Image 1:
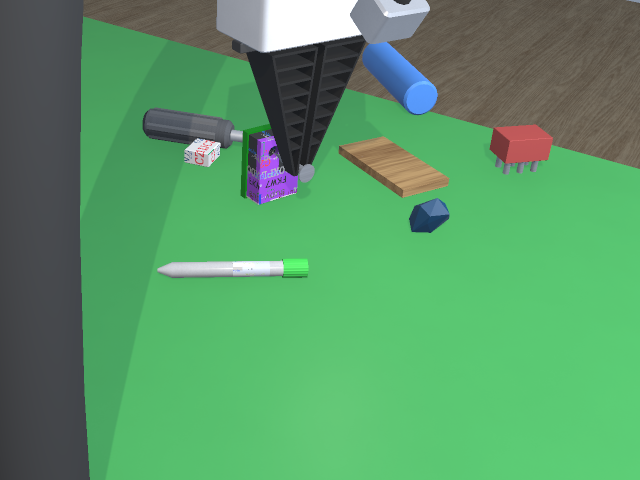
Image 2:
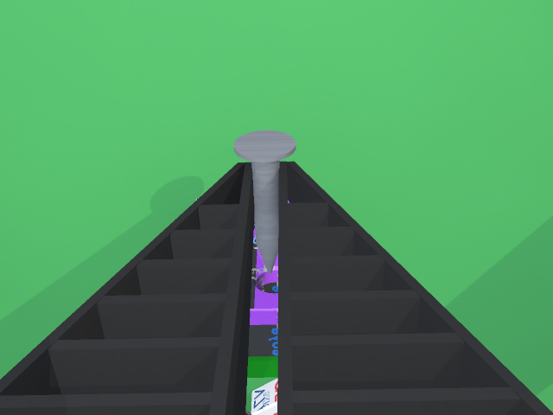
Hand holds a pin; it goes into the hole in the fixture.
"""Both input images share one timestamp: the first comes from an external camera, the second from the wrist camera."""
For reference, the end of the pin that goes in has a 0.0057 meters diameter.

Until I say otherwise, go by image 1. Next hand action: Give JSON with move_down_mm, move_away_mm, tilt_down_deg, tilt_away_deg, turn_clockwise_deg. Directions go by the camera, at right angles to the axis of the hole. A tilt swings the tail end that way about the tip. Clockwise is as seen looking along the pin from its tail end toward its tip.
{"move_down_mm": -0.1, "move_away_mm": -1.4, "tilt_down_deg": 0, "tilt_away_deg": 0, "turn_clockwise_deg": 0}
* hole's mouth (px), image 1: (274,152)
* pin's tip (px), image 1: (276,154)
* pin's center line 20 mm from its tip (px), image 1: (295,166)
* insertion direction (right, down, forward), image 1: [-0.63, -0.44, 0.64]
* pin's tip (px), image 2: (269,272)
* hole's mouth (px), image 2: (274,279)
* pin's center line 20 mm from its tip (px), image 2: (266,197)
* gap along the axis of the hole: 1 mm
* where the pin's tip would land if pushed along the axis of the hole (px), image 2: (270,276)
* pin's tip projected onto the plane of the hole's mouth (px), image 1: (275,153)
